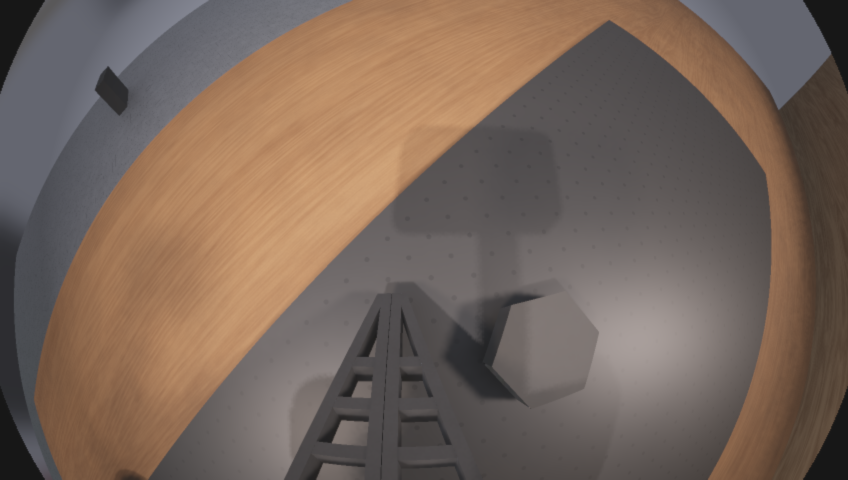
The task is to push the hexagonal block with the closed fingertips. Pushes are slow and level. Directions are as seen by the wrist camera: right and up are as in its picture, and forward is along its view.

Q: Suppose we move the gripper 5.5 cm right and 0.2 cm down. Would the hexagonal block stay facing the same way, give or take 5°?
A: No.

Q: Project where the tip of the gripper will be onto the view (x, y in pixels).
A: (538, 303)
